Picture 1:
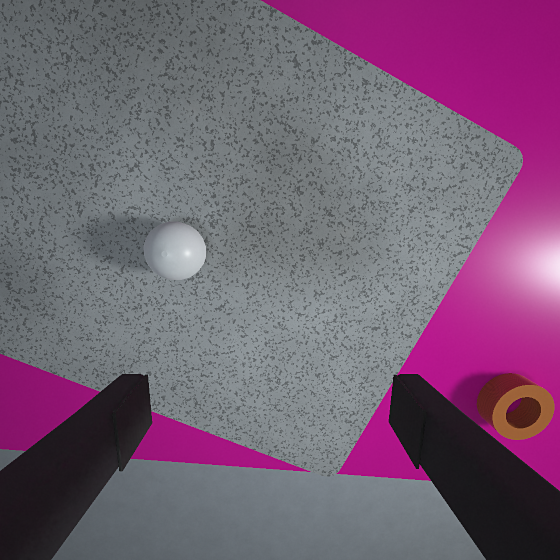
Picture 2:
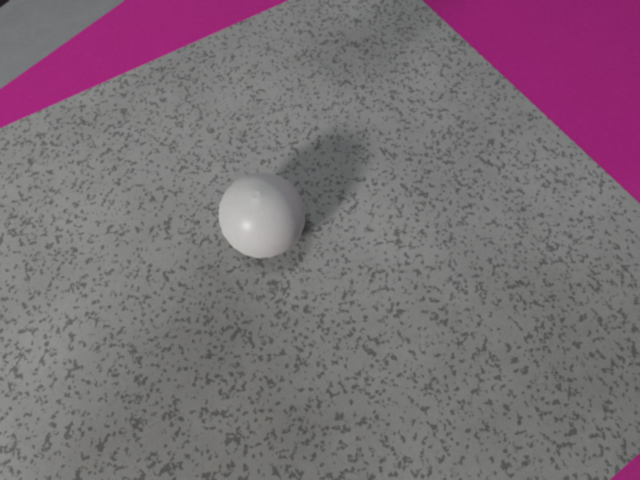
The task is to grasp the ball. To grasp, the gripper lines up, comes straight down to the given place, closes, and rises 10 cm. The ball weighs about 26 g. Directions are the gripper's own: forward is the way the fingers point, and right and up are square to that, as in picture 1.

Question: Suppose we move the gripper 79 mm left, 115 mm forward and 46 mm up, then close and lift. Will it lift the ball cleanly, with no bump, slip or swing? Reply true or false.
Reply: true

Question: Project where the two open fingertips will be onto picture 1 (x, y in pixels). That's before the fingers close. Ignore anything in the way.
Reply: (107, 242) and (223, 244)

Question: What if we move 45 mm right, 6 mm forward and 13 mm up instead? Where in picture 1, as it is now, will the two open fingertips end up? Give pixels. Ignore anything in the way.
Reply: (280, 356) and (506, 357)

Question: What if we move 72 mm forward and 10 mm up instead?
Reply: (203, 308) and (341, 309)
